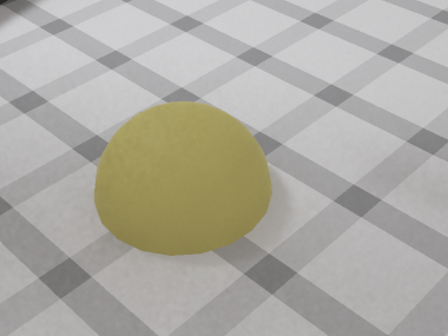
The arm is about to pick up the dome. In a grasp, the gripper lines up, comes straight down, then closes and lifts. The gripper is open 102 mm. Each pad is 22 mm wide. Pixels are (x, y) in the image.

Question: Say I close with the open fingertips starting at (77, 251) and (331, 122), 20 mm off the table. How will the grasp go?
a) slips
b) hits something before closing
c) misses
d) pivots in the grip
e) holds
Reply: a
